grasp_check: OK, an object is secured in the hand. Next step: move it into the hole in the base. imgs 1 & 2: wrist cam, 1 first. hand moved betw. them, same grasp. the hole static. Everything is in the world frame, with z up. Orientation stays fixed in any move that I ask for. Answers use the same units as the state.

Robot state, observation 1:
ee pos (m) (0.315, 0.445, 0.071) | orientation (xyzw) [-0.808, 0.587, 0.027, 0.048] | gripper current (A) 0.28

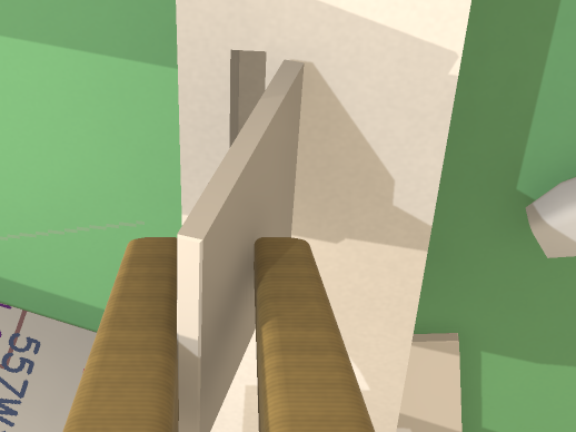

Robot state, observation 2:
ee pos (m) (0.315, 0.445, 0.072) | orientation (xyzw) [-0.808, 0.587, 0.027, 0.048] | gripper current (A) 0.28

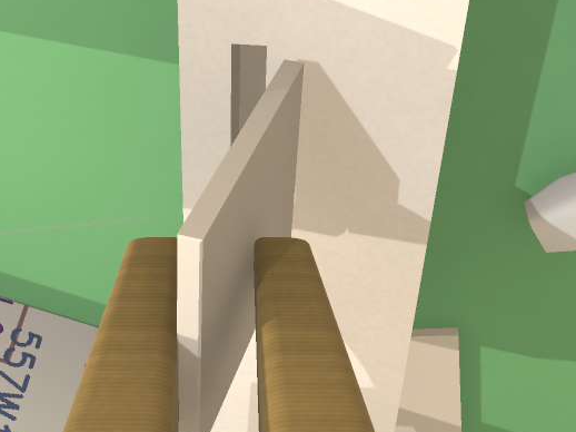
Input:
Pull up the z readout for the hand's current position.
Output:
0.072 m
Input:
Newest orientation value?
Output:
[-0.808, 0.587, 0.027, 0.048]
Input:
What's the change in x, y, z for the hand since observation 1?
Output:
(0.000, 0.000, 0.001)
